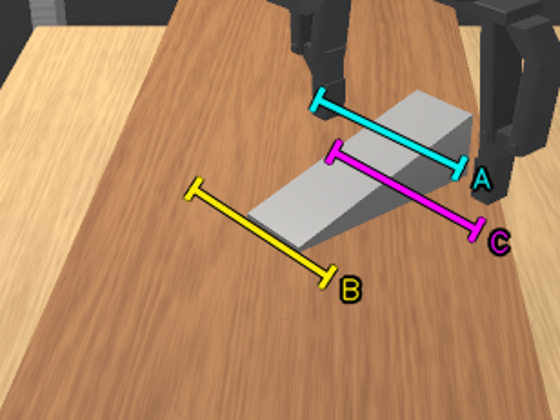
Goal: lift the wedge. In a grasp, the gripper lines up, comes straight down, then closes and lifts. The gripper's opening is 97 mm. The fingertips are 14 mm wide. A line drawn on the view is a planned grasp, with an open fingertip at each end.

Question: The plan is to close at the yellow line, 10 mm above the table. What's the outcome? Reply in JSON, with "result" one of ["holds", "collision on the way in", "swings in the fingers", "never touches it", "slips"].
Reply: {"result": "never touches it"}
